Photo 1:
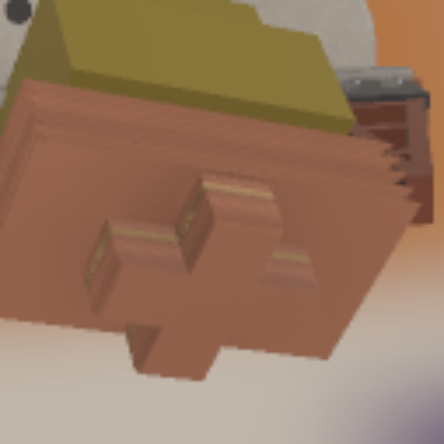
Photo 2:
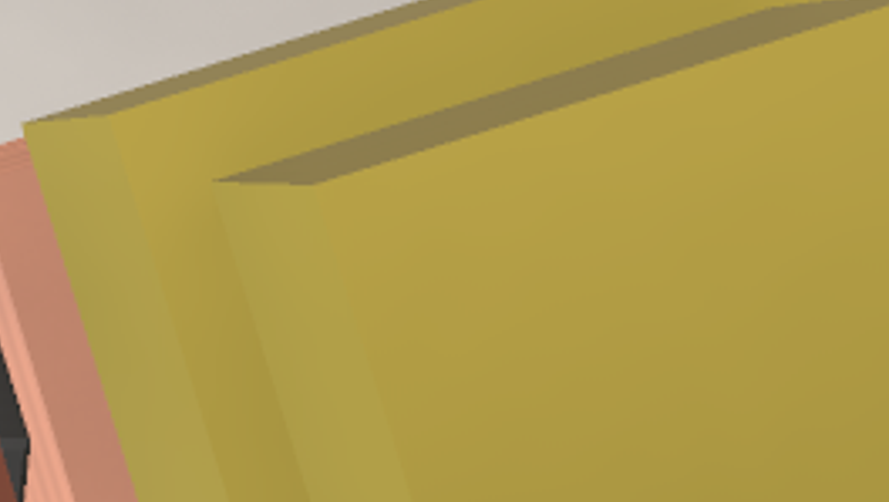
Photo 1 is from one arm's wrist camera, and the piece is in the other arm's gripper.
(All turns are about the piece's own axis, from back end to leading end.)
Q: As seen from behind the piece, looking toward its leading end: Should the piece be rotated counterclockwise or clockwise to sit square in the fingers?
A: Clockwise
